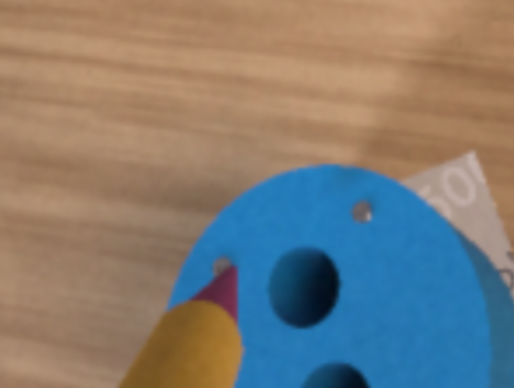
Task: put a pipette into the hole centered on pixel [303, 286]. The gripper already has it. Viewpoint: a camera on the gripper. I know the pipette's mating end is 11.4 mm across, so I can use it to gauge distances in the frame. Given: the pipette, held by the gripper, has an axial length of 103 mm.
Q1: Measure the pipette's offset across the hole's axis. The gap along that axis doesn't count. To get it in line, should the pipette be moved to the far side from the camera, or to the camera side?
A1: To the camera side, 8.1 mm.
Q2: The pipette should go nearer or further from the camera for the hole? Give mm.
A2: Nearer, 8.1 mm.
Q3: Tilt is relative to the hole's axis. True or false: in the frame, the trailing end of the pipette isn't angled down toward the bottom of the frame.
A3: False
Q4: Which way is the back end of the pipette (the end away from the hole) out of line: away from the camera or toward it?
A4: Toward it
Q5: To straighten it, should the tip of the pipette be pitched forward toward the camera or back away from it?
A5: The tip should be pitched forward toward the camera.
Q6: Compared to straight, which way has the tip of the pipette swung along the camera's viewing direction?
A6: Away from the camera
